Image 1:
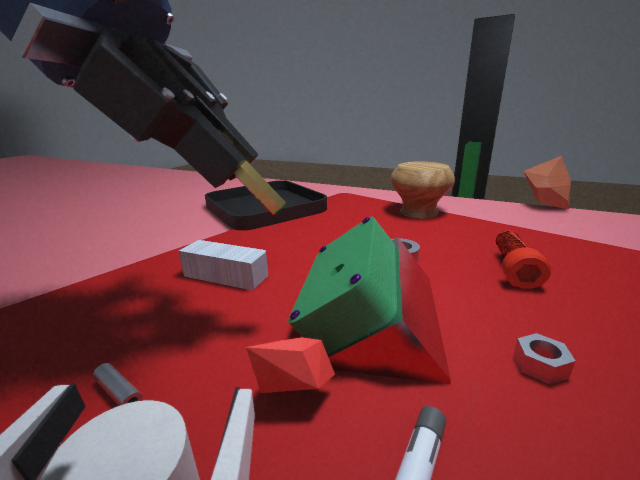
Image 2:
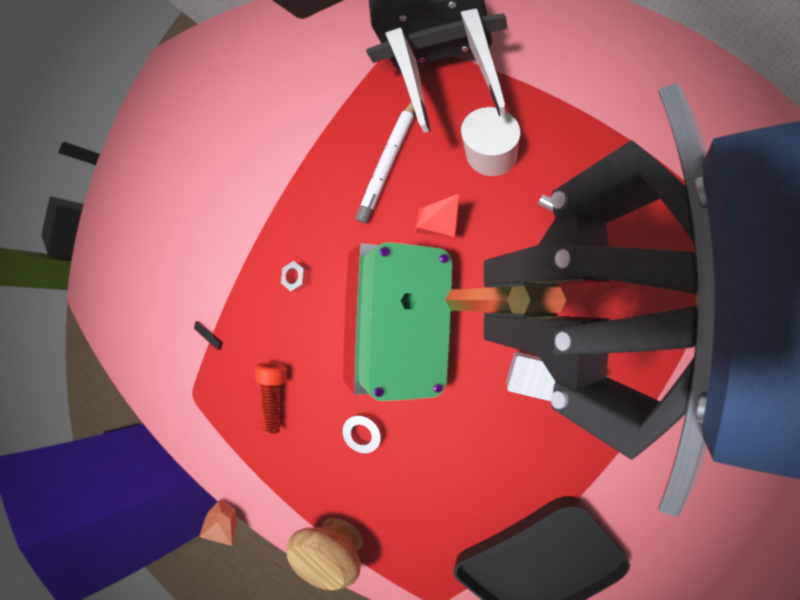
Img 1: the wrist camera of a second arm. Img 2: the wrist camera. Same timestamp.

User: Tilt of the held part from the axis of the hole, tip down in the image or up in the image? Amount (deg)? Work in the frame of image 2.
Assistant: 0°
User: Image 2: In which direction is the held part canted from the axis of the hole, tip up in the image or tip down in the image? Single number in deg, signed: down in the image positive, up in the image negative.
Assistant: 0
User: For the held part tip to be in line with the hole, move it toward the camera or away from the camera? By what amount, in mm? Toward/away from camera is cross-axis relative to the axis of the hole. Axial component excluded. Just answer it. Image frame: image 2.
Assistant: 2.9 mm toward
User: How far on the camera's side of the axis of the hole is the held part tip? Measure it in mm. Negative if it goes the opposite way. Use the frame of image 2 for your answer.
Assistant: -2.9
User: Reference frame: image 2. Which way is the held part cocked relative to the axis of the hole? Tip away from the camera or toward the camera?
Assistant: toward
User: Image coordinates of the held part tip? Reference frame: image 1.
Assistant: (279, 209)
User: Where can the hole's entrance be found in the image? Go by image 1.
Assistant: (337, 269)
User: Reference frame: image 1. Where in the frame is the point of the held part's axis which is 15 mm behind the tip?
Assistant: (258, 186)
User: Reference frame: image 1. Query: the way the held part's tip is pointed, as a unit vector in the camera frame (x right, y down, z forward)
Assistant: [0.68, 0.72, 0.16]
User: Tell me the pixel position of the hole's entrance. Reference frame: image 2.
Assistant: (409, 301)
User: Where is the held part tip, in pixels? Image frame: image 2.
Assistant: (454, 300)
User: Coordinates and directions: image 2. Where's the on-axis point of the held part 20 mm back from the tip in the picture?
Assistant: (485, 300)
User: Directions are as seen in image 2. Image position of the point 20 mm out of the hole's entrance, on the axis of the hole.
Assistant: (425, 301)
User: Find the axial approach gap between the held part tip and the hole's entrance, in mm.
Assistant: 42.2
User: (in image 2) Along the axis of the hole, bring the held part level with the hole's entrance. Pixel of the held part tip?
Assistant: (413, 300)
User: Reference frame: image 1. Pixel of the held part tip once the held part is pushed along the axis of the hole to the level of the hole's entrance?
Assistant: (332, 272)
